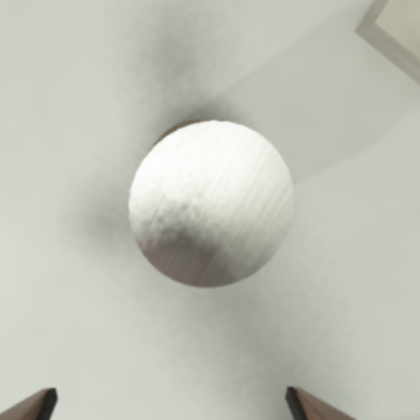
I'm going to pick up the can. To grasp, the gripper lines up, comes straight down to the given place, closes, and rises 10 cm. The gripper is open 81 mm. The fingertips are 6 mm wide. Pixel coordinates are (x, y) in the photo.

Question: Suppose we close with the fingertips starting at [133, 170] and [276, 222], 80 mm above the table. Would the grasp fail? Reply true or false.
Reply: false
